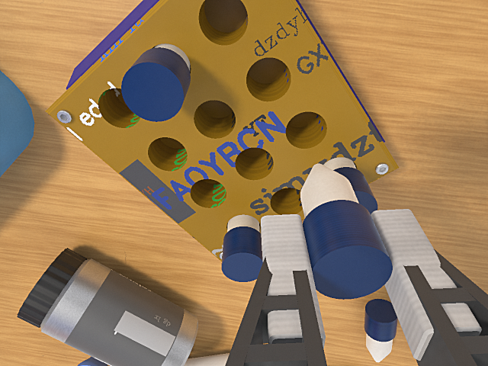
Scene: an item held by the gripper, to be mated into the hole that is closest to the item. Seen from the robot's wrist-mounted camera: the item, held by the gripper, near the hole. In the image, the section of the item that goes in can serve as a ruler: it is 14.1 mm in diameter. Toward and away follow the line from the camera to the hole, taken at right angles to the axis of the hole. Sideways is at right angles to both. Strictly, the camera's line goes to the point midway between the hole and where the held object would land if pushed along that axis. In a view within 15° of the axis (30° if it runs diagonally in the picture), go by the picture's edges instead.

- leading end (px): (318, 168)
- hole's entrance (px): (306, 130)
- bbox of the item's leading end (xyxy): [312, 163, 323, 173]
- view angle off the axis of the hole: 28 degrees
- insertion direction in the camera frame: [0.01, -0.58, 0.82]
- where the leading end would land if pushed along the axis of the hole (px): (306, 130)
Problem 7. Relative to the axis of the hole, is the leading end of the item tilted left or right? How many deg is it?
0 degrees
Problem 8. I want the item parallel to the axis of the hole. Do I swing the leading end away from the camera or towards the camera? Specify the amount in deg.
0 degrees
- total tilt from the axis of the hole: 0 degrees
